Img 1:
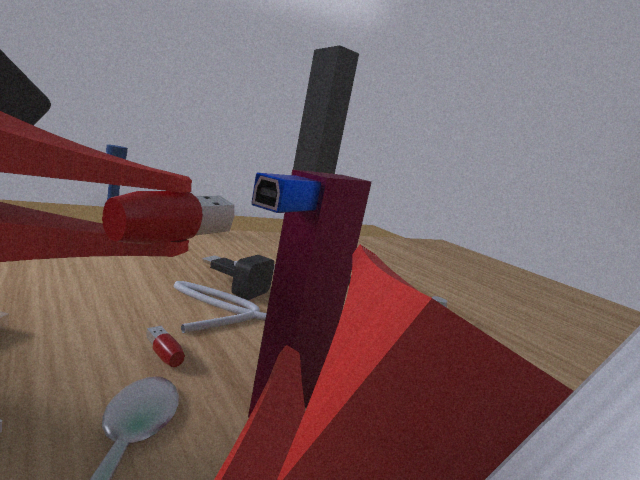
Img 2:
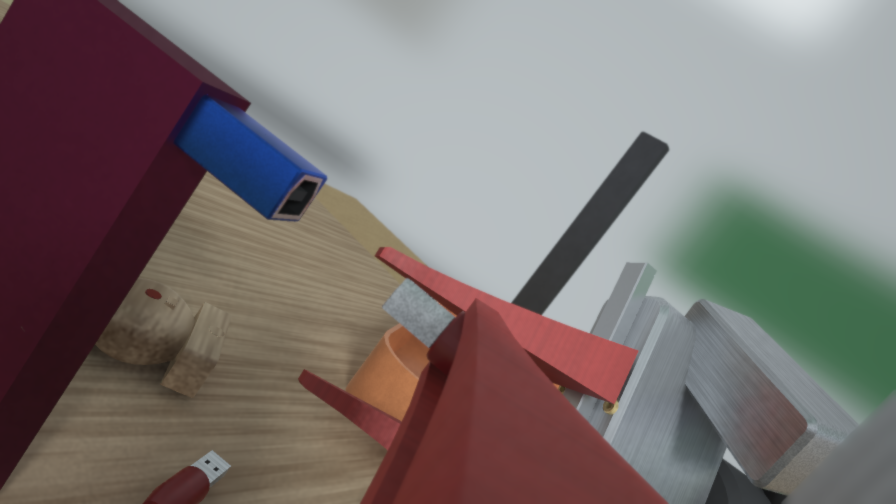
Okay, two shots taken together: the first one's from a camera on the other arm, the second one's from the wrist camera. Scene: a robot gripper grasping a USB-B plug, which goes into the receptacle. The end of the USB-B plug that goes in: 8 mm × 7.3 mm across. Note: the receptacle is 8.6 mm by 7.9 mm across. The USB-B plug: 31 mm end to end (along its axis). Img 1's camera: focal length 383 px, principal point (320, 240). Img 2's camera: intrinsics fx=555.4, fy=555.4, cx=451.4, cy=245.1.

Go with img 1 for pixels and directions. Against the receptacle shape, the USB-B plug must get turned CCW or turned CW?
CCW

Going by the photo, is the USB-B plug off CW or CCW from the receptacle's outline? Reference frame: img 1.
It's off 12° CW.

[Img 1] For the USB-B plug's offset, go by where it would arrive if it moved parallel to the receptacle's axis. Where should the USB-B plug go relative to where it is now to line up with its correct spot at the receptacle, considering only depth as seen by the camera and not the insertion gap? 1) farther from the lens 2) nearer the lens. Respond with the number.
1

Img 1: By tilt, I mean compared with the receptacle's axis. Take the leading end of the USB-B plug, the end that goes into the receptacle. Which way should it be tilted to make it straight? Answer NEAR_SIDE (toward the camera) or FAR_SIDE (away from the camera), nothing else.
FAR_SIDE

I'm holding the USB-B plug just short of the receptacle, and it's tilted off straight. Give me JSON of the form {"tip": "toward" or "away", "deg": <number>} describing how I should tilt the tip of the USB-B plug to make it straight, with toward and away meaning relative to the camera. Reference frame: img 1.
{"tip": "away", "deg": 2}

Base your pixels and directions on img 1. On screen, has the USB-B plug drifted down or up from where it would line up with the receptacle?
Down

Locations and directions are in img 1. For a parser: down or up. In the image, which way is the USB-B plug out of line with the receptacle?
down
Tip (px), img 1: (224, 212)
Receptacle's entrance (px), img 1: (266, 192)
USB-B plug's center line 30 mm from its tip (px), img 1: (116, 219)
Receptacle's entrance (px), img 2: (299, 198)
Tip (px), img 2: (397, 293)
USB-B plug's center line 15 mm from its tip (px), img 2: (456, 343)
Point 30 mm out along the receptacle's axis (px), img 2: (422, 294)
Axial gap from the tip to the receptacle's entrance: 25.0 mm
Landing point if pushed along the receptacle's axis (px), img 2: (301, 217)
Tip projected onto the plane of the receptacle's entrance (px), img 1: (278, 209)

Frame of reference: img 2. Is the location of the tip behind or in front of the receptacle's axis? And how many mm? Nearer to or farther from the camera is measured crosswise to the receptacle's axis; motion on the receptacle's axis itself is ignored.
Behind, 6.7 mm

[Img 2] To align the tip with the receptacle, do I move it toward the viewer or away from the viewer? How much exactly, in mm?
Toward, 6.7 mm
